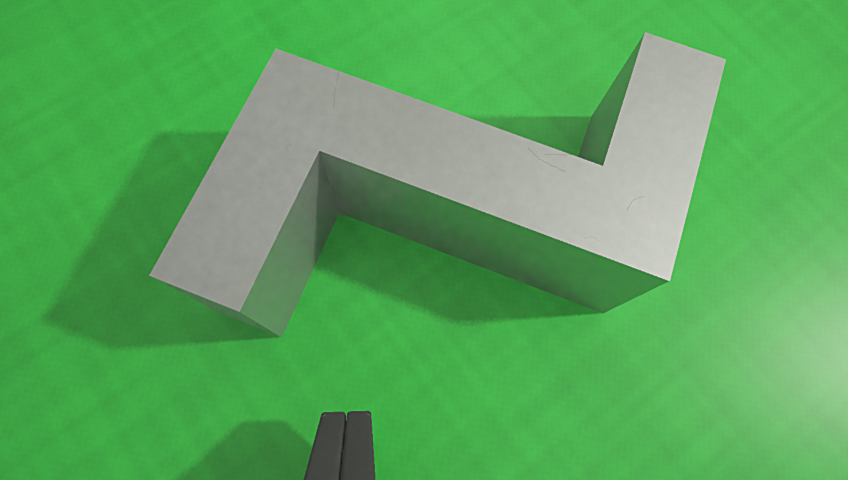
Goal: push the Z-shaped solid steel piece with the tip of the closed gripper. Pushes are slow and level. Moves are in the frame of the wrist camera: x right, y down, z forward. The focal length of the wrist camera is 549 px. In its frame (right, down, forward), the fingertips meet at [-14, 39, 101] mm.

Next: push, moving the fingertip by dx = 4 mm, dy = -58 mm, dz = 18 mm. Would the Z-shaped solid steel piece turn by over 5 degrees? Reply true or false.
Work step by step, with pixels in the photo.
The push goes from [349, 450] to [379, 150].
In the photo, it goes mostly up.
The center of mass is at [454, 192]. Projected to the push's height, it's at [451, 201].
The push's line passes left of the center of mass.
Pushing up, left of the center of mass, turns it clockwise.
Answer: true

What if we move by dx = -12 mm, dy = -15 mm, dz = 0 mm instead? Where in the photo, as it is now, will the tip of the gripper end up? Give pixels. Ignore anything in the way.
[285, 369]
